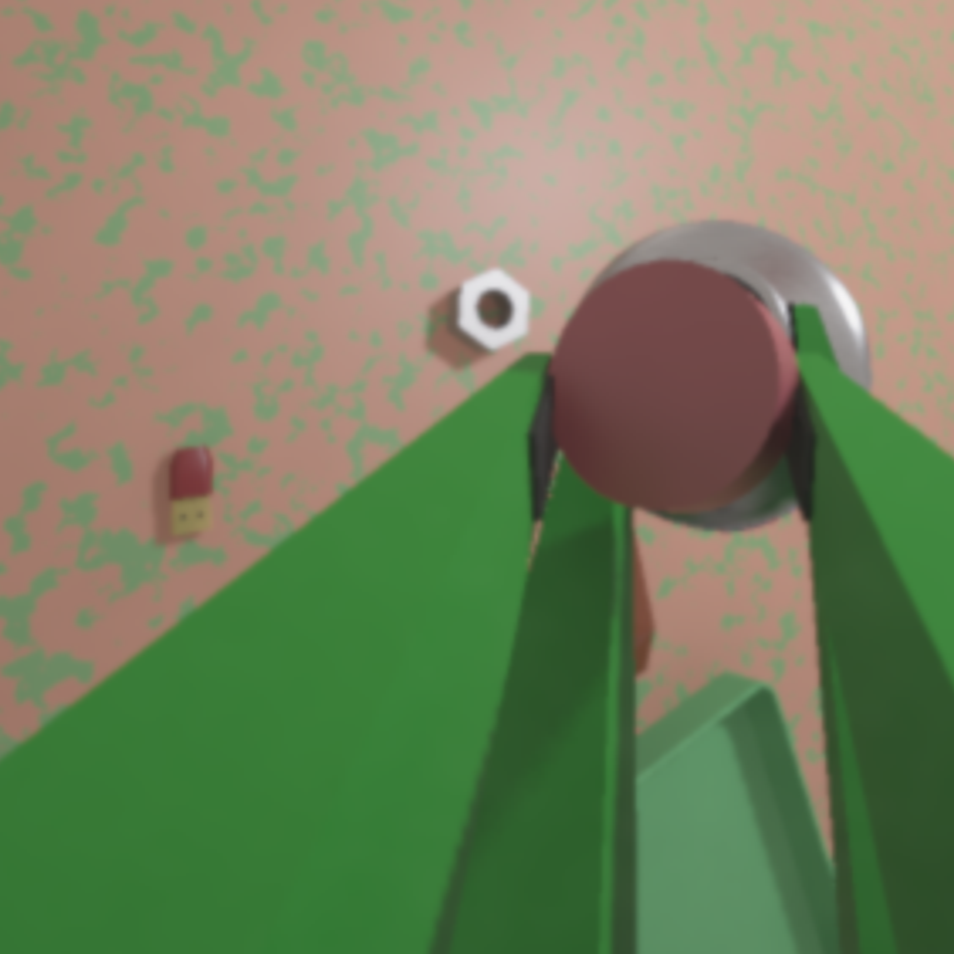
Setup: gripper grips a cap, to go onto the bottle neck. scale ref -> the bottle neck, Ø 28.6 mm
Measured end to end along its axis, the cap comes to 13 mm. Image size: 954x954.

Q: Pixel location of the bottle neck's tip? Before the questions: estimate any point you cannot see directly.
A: (707, 334)
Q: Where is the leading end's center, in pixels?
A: (687, 391)
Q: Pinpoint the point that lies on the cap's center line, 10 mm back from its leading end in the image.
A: (663, 381)
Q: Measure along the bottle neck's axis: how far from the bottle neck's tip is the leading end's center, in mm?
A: Hard to tell when looking along the axis: roughly 9 to 25 mm. A look from the side would help.
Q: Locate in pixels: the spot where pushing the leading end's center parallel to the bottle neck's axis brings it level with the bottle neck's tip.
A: (693, 406)
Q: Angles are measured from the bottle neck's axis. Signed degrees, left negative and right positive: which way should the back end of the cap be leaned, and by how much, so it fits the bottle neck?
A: +16°
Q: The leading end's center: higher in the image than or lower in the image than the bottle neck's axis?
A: Lower
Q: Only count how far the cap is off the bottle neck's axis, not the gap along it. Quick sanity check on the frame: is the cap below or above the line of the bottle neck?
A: Below
